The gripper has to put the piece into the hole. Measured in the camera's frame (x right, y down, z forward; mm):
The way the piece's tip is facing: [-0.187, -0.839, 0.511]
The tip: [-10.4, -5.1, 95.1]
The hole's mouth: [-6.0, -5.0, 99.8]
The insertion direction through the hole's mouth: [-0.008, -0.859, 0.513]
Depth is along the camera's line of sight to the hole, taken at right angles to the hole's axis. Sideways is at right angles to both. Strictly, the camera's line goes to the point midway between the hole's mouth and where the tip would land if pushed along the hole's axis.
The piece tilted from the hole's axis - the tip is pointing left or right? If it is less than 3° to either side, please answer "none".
Left

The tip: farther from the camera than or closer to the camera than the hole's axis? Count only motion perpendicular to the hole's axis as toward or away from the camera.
Closer

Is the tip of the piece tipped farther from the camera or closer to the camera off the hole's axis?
Farther

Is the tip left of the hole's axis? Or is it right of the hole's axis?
Left
